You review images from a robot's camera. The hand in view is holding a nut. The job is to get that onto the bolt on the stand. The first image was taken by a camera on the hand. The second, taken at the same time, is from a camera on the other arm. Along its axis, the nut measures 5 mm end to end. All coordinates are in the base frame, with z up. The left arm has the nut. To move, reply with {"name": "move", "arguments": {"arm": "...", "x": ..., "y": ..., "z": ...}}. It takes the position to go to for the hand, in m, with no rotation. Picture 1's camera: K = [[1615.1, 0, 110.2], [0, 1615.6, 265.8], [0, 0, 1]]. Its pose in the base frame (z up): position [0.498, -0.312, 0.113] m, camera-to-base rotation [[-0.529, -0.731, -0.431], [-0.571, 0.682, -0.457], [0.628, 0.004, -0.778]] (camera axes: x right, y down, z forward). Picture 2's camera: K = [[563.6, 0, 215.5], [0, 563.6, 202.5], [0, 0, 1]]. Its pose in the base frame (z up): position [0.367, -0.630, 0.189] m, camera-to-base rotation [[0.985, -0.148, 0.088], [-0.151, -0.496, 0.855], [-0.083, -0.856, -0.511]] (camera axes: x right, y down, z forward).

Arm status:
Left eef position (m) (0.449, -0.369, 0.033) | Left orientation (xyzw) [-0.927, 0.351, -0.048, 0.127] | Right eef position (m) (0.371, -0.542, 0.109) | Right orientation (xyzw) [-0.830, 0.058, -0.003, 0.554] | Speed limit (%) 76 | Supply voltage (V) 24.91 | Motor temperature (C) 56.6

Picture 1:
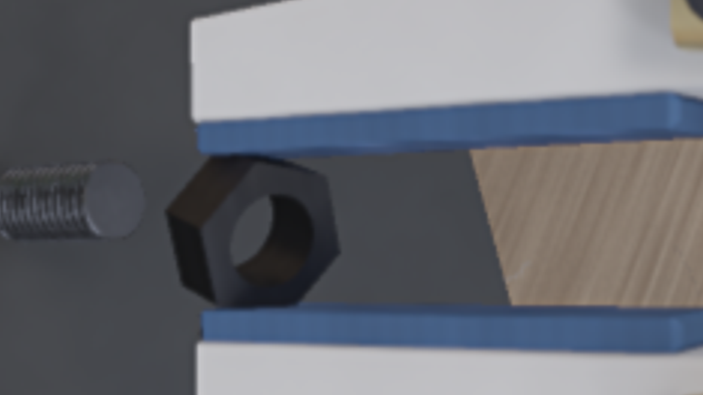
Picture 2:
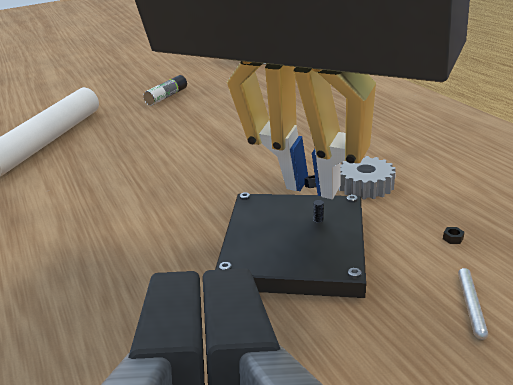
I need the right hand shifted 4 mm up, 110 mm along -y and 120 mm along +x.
{"name": "move", "arguments": {"arm": "right", "x": 0.491, "y": -0.652, "z": 0.113}}
